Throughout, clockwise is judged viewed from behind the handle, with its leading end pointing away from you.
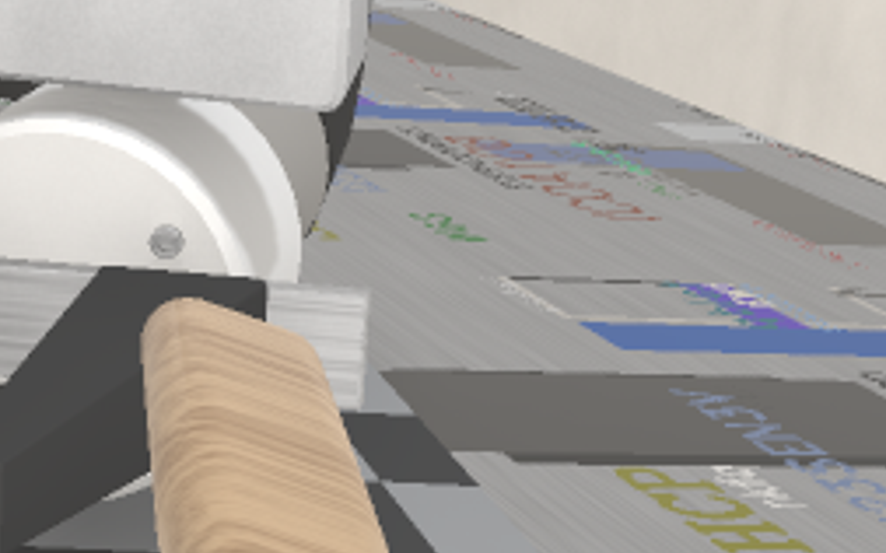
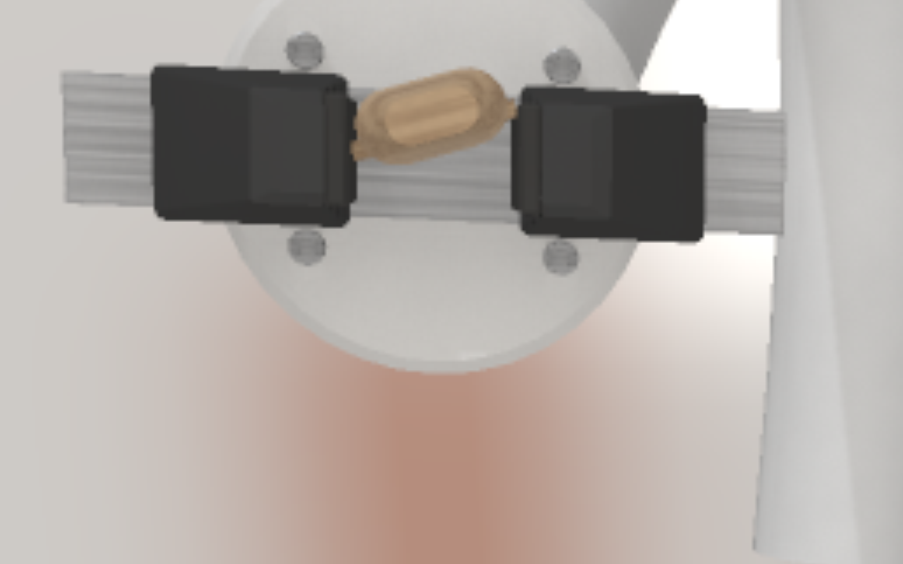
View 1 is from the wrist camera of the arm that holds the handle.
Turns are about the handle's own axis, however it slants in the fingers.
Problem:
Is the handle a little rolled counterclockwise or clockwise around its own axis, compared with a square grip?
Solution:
clockwise

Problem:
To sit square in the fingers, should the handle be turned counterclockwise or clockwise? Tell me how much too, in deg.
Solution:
counterclockwise, 18°

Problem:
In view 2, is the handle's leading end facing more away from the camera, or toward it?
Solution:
toward

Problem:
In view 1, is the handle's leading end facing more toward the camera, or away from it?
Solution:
away
